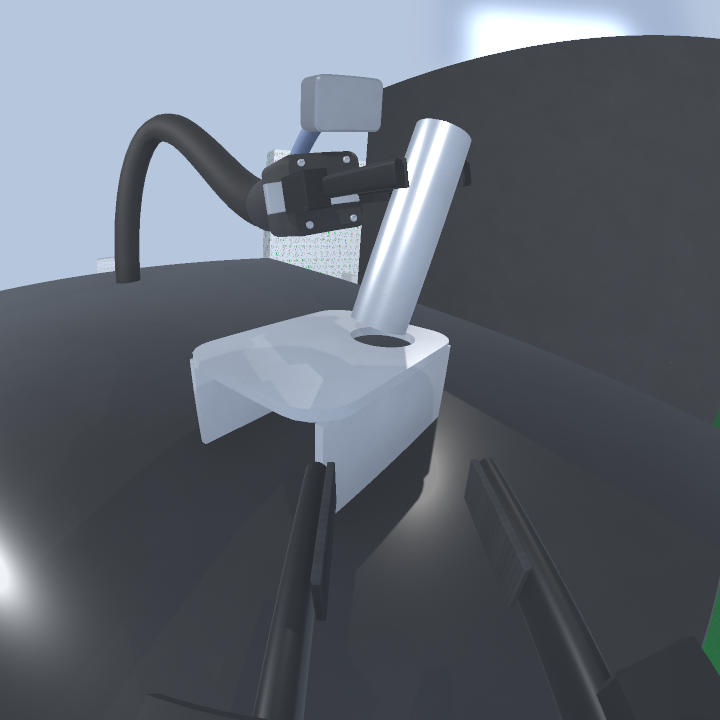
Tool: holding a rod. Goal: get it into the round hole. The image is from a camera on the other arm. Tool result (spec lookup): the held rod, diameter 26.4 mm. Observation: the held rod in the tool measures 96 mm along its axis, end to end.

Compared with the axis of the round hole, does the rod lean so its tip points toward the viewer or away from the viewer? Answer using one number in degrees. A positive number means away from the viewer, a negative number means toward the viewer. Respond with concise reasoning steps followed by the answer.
If it were straight, the rod would be seen about 74° from end-on
It's seen about 81° from end-on
Its back end leans 81 - 74 = 7° away from the viewer, so its tip points toward the viewer
So: -7

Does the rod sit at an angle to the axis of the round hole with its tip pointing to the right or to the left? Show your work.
Tip at (378,324)
50 mm back along its center line: (413,220)
If it were straight, that would be at (387,214)
The difference has a component of 27.4 px to the right
At about 2.29 px/mm, that's 27.4 / 2.29 = 12.0 mm
Its back end leans asin(12.0 / 50) = 14° that way, so its tip points to the left
So: left

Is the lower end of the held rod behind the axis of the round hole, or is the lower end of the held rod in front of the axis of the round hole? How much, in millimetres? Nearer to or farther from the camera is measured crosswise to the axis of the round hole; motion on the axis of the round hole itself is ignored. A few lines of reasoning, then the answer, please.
Tip at (378,324), round hole at (382,336)
Gap along the axis ≈ 5.3 mm
Pushed straight in, it lands at (377,335)
Its miss has a component of 0.3 px away from the viewer
Scale that way ≈ 0.65 px/mm
Offset = 0.3 / 0.65 = 0.5 mm
So: behind, 0.5 mm

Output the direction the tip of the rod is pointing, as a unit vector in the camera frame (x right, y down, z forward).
[-0.31, 0.91, 0.27]
